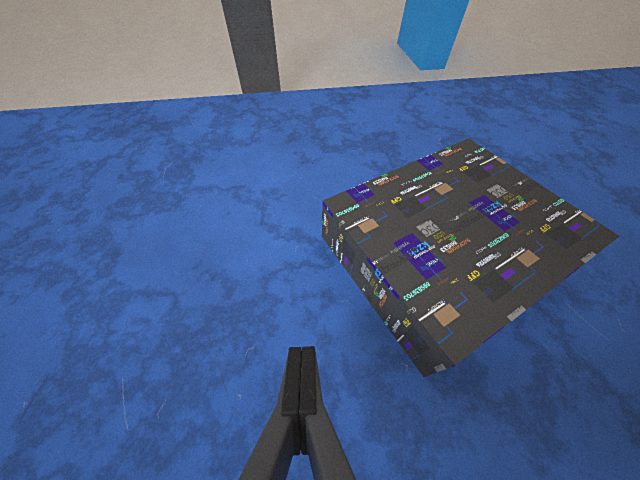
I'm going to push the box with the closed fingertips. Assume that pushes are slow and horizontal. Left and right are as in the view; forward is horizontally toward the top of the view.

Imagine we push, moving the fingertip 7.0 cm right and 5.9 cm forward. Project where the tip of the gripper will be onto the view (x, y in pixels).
(433, 245)

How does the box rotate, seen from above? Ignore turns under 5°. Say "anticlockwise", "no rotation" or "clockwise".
no rotation

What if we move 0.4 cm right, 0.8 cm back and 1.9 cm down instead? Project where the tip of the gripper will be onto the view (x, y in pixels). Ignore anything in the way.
(311, 390)

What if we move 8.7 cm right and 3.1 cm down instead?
(473, 374)

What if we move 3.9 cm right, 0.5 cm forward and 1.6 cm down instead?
(385, 357)
